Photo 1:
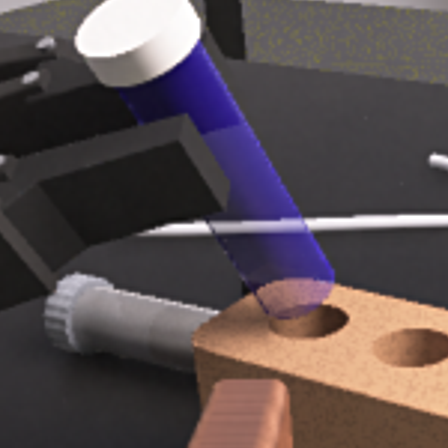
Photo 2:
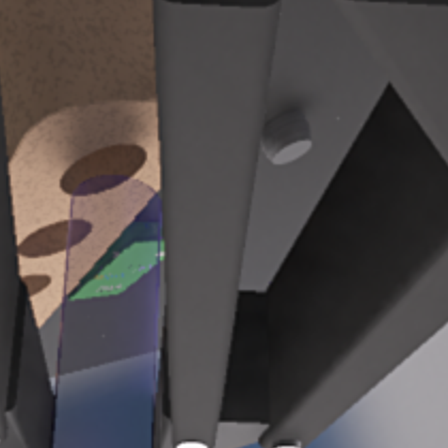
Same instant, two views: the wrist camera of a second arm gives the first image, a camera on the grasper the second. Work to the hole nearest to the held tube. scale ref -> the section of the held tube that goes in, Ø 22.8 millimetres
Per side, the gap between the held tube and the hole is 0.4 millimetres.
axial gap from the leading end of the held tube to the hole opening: 9.7 mm
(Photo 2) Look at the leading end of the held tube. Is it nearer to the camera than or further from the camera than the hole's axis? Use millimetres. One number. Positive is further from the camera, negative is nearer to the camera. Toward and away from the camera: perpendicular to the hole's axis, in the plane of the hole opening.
-2.0
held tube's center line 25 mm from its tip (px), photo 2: [111, 290]
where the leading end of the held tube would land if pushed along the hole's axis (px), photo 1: [301, 321]
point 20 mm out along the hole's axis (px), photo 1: [302, 258]
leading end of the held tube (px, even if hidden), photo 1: [299, 290]
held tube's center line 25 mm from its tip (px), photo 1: [262, 232]
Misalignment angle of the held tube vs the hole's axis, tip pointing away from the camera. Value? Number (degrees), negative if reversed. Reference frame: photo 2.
20
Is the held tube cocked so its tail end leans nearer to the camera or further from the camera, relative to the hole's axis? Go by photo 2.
nearer
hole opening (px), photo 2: [103, 171]
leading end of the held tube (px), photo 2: [116, 203]
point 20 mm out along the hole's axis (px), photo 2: [130, 244]
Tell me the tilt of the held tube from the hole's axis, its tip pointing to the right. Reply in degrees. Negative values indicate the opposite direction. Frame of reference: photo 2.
20
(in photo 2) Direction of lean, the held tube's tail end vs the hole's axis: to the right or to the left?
left
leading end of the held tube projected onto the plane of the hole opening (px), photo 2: [103, 167]
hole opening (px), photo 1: [308, 321]
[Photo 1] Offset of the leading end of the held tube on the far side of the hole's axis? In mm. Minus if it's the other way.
0.4
